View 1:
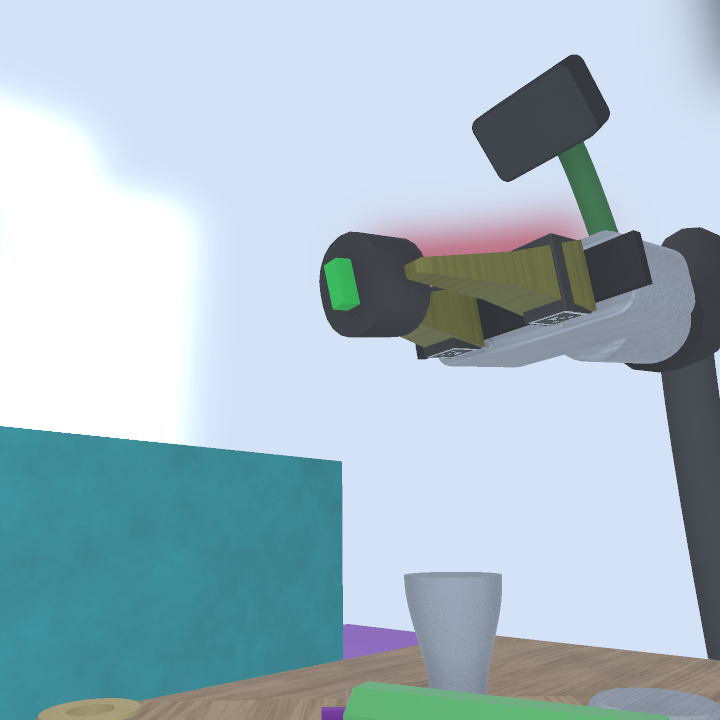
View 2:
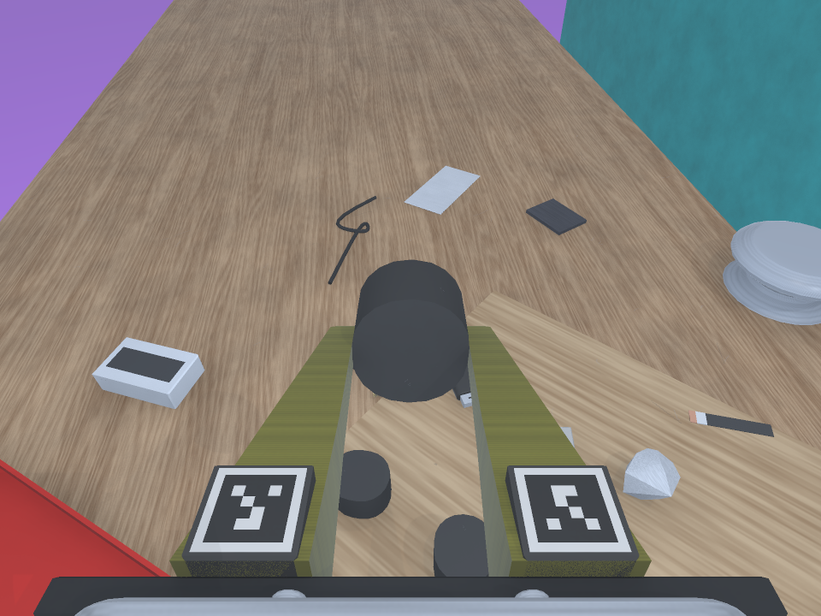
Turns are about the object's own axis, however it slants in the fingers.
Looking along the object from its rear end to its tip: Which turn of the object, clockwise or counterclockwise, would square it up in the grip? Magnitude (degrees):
counterclockwise, 2 degrees
